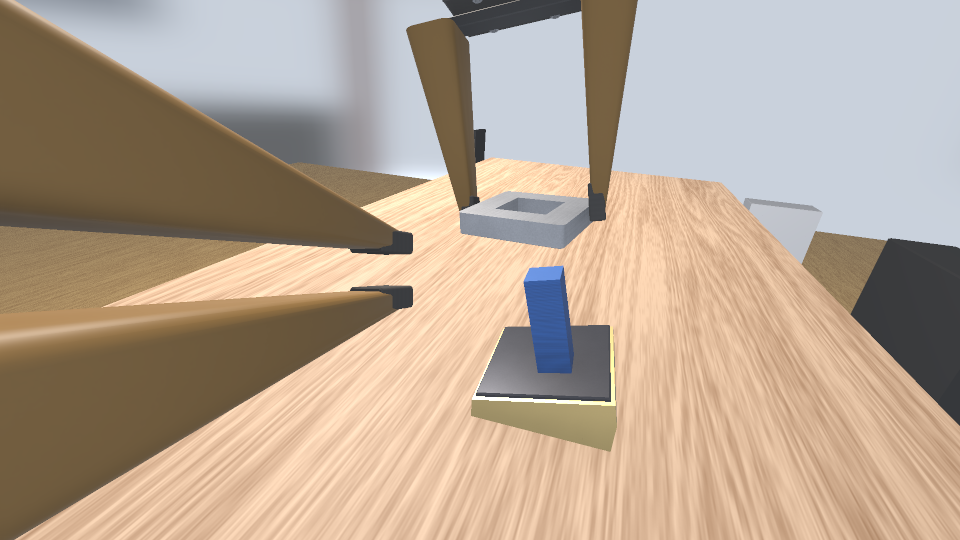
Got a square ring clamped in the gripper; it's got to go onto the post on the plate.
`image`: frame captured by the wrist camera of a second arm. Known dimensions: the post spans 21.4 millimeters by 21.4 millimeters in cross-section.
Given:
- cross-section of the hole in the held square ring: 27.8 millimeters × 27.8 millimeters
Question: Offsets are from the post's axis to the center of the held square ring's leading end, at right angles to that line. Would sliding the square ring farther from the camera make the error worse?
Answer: No
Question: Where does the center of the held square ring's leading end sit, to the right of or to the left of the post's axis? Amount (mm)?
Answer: left, 4 mm
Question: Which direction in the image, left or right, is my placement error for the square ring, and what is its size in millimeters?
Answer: Left, 4 mm
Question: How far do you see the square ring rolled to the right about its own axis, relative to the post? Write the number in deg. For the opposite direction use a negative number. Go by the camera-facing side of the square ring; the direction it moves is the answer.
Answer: -14
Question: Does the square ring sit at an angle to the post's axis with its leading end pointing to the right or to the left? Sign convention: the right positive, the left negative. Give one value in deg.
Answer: -9
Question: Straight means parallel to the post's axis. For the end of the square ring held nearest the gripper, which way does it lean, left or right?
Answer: right
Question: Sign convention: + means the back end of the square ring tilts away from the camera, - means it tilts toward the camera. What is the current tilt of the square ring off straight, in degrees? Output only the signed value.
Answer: -2
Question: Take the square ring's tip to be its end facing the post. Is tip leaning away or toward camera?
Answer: away
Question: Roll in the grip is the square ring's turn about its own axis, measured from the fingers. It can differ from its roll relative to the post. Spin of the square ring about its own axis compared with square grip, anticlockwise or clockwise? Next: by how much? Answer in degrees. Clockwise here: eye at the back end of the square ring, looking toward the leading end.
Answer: clockwise, 15°
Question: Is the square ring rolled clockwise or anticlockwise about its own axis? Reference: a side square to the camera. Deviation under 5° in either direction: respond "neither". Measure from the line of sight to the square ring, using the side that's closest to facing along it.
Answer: clockwise
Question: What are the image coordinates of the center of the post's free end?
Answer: [543, 273]
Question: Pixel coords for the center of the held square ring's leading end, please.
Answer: [530, 225]
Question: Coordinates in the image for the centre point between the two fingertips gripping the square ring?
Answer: [532, 226]
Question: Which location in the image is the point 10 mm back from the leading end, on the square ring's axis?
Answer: [530, 207]
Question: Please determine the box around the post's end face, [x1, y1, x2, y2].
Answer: [523, 265, 563, 281]
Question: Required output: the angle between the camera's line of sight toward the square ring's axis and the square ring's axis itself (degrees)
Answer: 73°
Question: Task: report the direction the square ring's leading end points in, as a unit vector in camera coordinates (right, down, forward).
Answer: [0.03, 0.92, 0.39]
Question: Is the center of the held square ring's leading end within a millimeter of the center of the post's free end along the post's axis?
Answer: no
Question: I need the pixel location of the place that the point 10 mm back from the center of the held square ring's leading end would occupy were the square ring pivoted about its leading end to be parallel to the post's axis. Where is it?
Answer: [527, 207]
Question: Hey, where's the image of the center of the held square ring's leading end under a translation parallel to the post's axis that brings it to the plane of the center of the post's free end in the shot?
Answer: [538, 285]
